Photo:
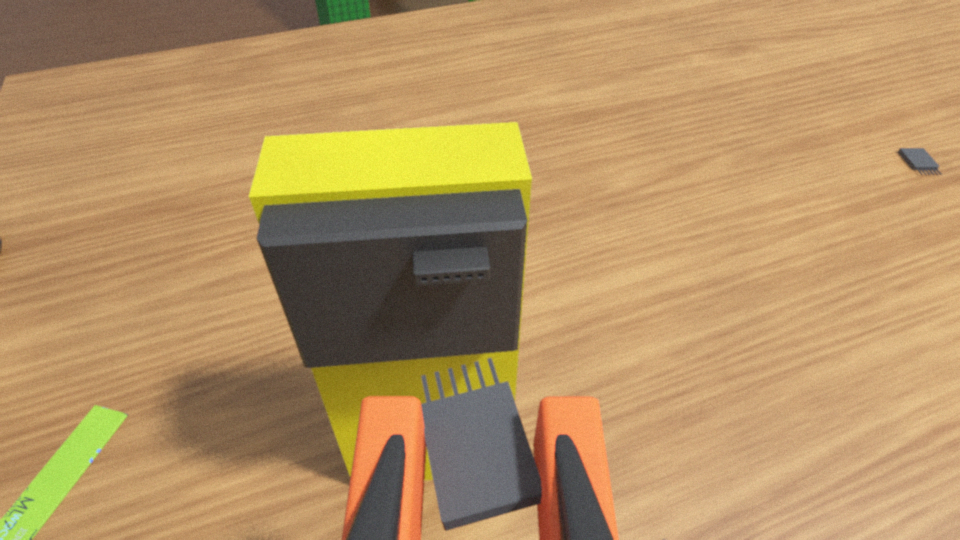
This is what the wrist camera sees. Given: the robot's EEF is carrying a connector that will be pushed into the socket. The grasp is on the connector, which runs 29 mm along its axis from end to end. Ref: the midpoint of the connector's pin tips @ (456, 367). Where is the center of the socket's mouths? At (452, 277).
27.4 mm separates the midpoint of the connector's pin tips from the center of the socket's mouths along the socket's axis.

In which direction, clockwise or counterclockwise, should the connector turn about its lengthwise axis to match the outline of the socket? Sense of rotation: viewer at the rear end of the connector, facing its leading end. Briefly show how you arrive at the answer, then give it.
Across its leading end, its midline runs from (421, 377) to (491, 358)
Matched to the socket, that would run from (421, 374) to (491, 361)
So it's rolled about 5° counterclockwise
=> clockwise
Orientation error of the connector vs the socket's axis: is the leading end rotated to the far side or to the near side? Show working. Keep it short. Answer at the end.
If it were straight, the connector would be seen about 55° from end-on
It's seen about 52° from end-on
Its rear end leans 55 - 52 = 3° to the near side, so its leading end points to the far side
=> far side
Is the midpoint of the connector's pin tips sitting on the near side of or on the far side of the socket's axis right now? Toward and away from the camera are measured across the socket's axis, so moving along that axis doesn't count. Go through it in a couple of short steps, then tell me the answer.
Leading end at (456, 367), socket at (452, 277)
Gap along the axis ≈ 27.4 mm
Pushed straight in, it lands at (447, 263)
Its miss has a component of 14.1 px to the near side
Scale that way ≈ 3.13 px/mm
Offset = 14.1 / 3.13 = 4.5 mm
=> near side
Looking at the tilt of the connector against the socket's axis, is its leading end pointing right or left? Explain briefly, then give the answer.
Leading end at (456, 367)
20 mm back along its center line: (481, 462)
If it were straight, that would be at (465, 469)
The difference has a component of 16.9 px right
At about 6.14 px/mm, that's 16.9 / 6.14 = 2.8 mm
Its rear end leans asin(2.8 / 20) = 8° that way, so its leading end points left
=> left
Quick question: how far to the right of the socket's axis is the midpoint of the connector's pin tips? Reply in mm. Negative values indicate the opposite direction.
-0.8
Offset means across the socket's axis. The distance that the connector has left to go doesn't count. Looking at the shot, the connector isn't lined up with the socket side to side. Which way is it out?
Left
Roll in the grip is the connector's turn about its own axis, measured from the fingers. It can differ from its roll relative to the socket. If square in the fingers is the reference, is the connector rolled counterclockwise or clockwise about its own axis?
counterclockwise
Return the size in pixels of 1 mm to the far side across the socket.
3.1
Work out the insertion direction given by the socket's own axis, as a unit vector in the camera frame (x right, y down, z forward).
[-0.10, -0.72, 0.69]
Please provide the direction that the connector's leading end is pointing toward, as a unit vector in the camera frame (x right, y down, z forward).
[-0.23, -0.65, 0.72]
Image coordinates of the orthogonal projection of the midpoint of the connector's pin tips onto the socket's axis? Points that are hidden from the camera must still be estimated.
(461, 380)
